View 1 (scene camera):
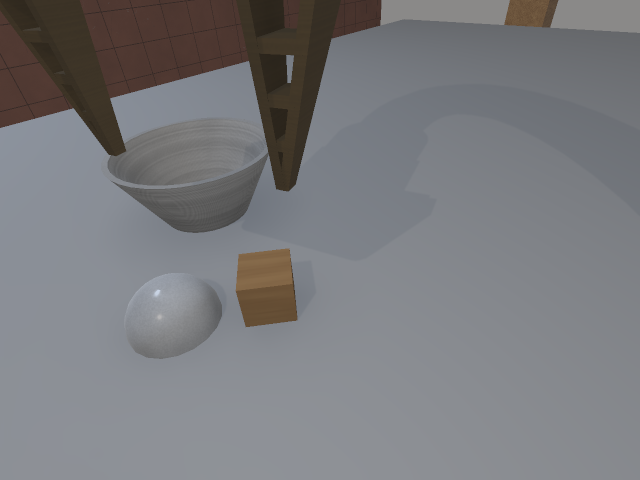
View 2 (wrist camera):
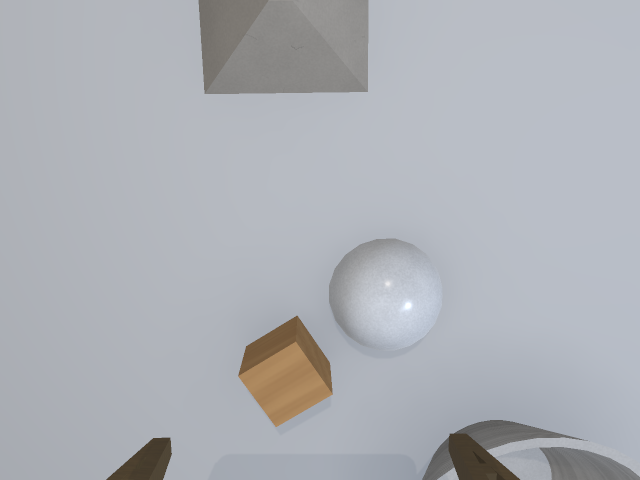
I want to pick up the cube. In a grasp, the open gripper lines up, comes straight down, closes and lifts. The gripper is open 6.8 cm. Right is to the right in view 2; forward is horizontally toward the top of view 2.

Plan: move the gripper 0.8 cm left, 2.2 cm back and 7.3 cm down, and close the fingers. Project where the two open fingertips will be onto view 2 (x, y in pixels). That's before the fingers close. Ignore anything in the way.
(202, 379) and (376, 377)

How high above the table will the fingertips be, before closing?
0.8 cm

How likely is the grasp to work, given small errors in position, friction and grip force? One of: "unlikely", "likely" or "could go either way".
could go either way

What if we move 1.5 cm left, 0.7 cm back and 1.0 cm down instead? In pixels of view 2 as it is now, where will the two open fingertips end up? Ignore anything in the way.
(126, 446) and (382, 442)
